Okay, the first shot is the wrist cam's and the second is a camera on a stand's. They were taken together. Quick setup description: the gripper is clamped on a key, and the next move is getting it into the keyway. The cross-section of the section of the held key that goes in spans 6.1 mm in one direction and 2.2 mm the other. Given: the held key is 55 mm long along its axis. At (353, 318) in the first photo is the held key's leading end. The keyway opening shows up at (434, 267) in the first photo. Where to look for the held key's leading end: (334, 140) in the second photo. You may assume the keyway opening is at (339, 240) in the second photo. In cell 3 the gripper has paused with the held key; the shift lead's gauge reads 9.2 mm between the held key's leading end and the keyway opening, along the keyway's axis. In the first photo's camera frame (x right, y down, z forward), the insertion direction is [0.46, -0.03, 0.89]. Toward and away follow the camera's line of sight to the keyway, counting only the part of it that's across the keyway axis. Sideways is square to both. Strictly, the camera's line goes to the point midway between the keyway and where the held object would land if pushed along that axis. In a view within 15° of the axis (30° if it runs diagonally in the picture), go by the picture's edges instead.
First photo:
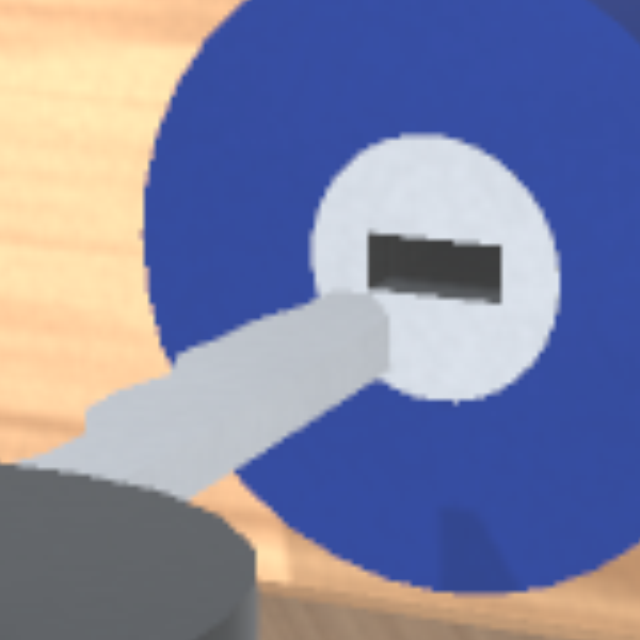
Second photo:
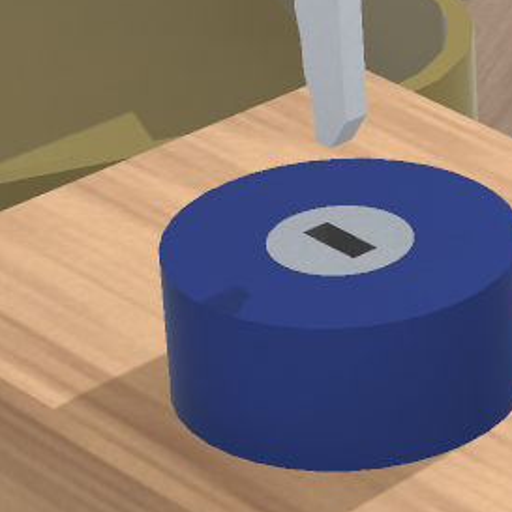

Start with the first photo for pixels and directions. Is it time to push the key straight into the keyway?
Yes. It's lined up and straight, so guide it straight in.
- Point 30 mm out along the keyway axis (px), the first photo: (130, 450)
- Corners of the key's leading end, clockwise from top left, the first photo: (333, 290), (372, 294), (373, 346), (334, 341)
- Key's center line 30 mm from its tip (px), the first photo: (13, 522)
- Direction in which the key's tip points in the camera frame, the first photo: [0.47, -0.04, 0.88]
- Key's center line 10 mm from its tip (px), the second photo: (327, 27)
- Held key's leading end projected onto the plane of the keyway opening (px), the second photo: (340, 240)
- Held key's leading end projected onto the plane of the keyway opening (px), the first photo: (435, 268)
